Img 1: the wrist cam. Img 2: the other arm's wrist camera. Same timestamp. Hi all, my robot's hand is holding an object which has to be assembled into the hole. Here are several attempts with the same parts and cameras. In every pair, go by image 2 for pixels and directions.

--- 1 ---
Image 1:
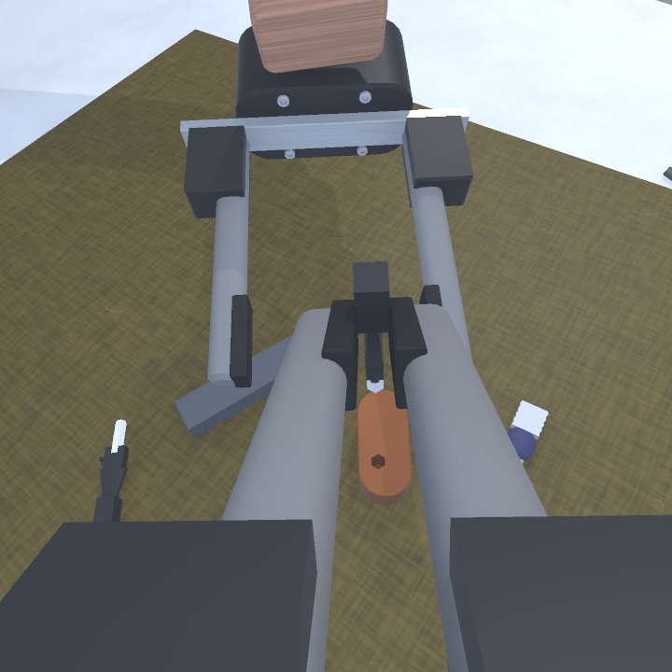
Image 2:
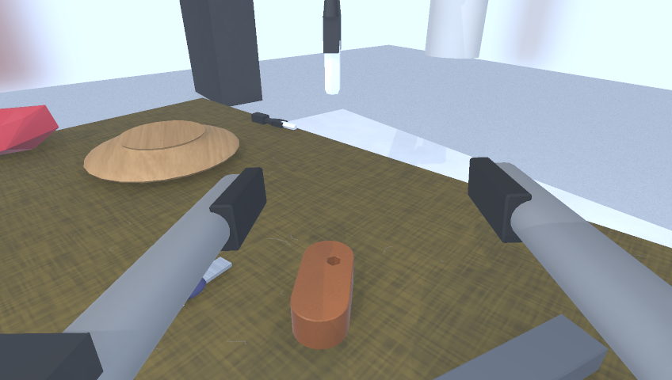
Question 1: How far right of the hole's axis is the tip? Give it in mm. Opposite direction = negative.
0.0
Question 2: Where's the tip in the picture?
(332, 93)

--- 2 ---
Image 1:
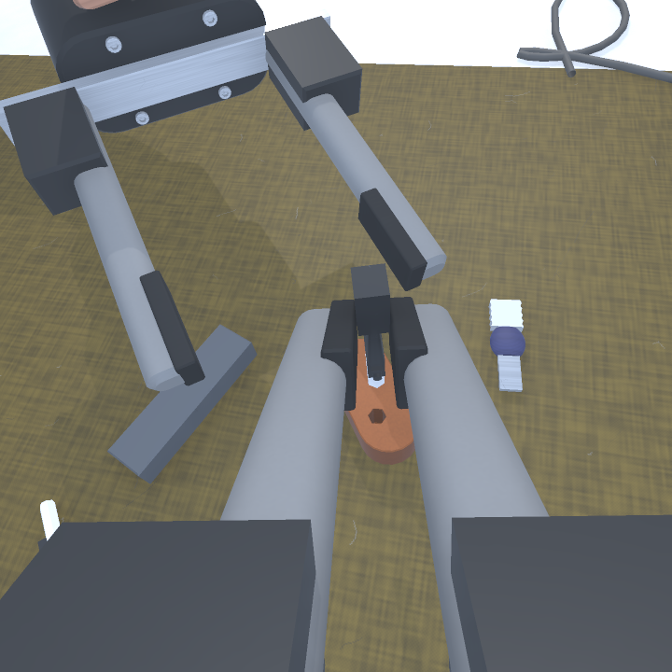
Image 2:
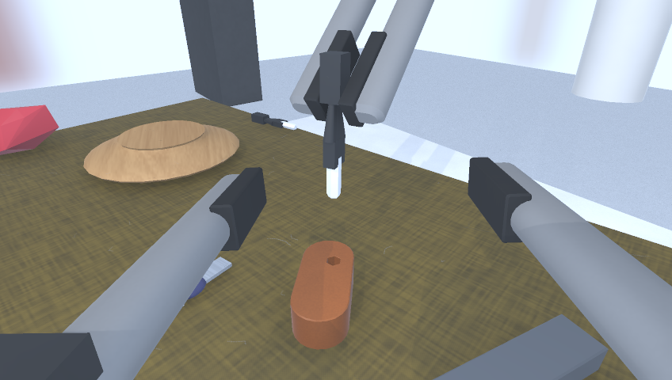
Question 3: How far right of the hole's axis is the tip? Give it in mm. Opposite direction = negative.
+0.1
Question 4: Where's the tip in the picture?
(333, 196)

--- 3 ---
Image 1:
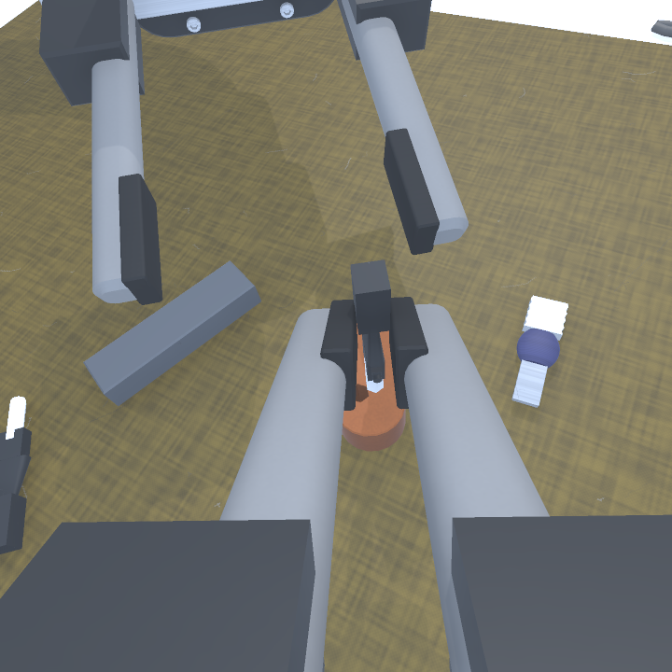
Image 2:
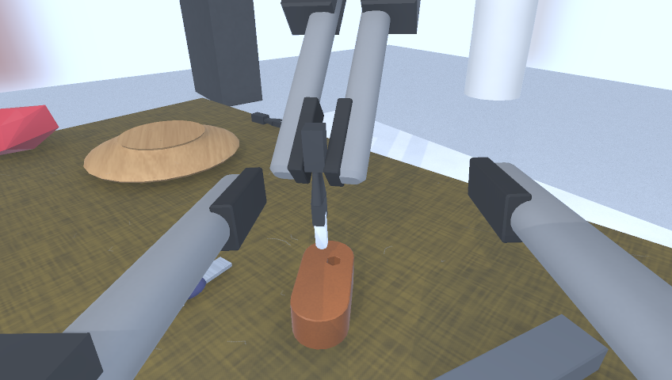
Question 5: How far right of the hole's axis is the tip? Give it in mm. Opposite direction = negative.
-4.6
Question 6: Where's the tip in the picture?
(322, 246)

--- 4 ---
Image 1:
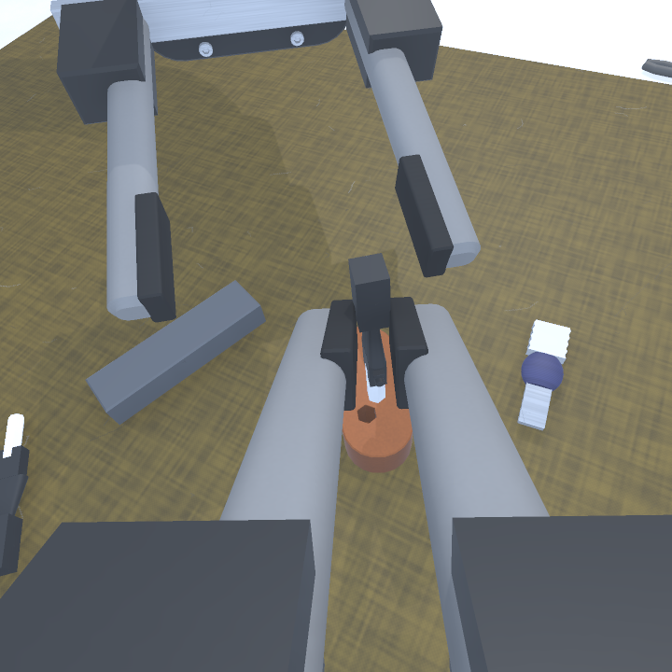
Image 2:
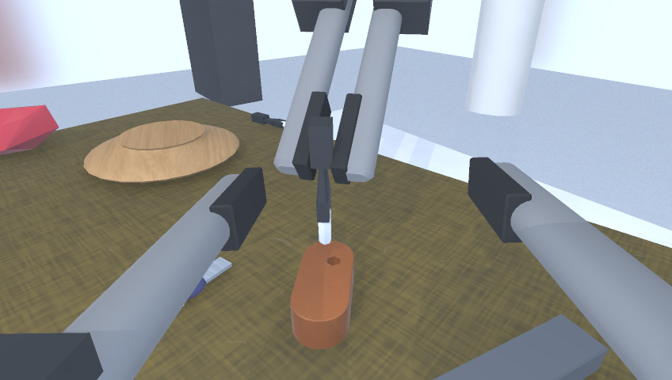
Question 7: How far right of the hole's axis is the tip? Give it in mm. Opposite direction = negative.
-3.3
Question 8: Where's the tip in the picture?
(325, 241)
